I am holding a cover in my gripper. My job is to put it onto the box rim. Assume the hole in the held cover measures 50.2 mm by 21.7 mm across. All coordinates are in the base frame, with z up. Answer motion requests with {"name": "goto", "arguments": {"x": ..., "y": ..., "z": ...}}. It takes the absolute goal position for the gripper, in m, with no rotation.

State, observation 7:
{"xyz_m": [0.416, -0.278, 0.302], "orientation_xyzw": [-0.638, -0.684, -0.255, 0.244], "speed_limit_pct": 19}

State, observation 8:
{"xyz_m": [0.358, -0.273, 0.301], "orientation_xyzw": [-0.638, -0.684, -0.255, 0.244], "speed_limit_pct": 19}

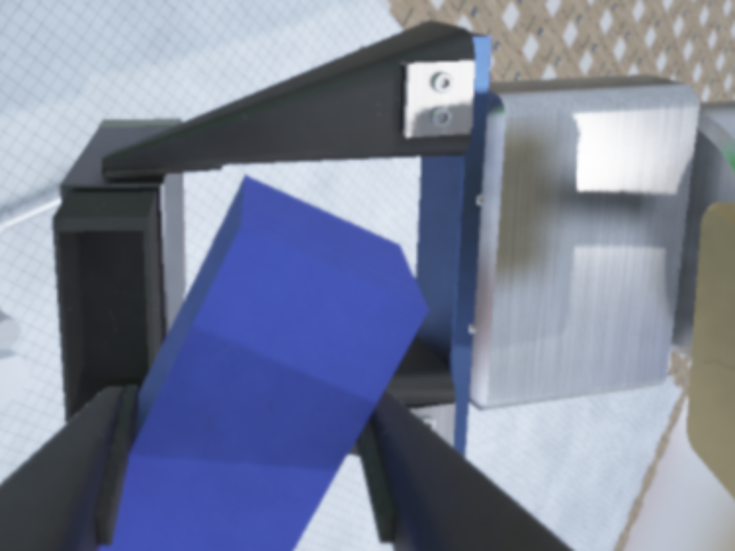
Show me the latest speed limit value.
19%
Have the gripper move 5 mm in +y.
{"name": "goto", "arguments": {"x": 0.358, "y": -0.268, "z": 0.301}}
